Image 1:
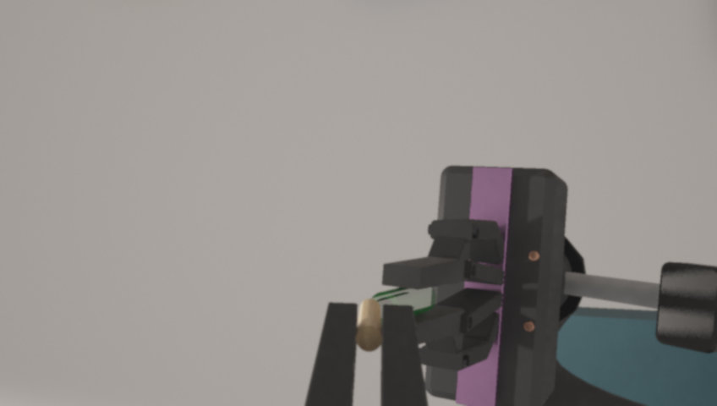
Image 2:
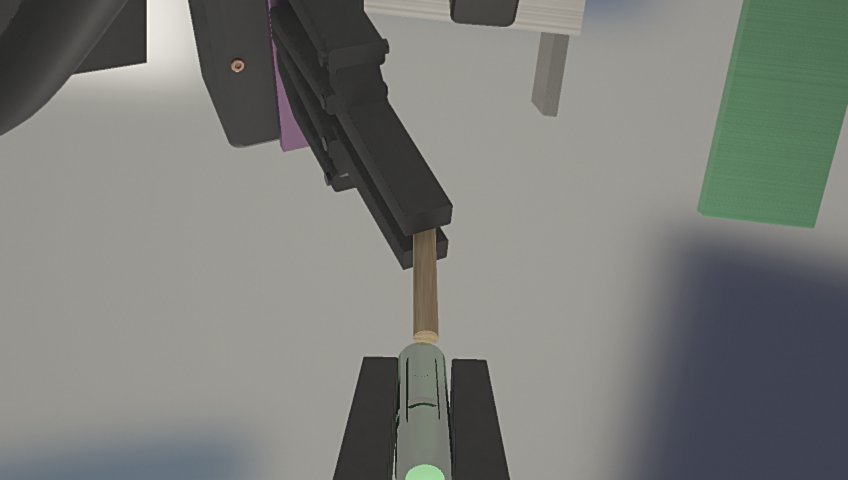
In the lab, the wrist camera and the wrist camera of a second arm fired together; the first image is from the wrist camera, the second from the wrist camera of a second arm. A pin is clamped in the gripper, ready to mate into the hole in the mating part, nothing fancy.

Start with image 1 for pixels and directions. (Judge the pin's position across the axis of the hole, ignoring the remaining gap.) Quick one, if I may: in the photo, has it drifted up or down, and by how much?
Up, 1.2 mm

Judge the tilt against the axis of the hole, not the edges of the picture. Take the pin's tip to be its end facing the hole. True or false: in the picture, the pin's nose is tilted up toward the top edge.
True

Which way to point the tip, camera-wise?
Toward the camera.

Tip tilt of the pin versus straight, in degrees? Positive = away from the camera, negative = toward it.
+22.1°

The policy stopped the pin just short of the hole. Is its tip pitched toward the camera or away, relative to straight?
Its tip is pitched away from the camera.
